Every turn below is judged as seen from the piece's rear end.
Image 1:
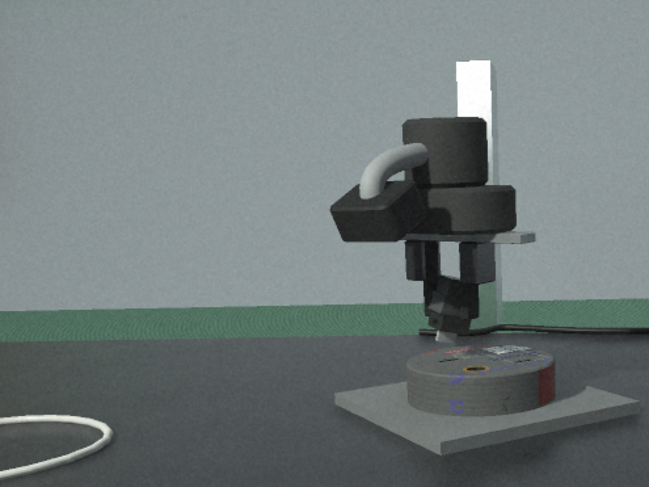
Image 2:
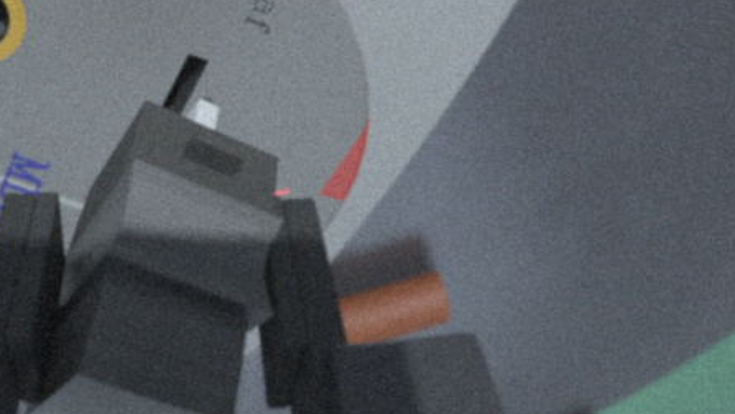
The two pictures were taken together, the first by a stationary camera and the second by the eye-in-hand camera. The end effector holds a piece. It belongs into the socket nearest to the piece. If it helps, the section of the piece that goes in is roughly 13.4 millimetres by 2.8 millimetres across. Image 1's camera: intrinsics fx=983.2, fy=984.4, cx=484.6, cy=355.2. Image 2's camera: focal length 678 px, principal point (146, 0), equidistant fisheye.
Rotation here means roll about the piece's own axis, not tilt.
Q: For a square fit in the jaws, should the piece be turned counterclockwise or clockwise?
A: counterclockwise
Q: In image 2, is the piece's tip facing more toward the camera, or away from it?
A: away
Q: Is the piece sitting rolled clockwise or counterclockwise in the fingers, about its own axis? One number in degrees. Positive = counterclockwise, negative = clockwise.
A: -23
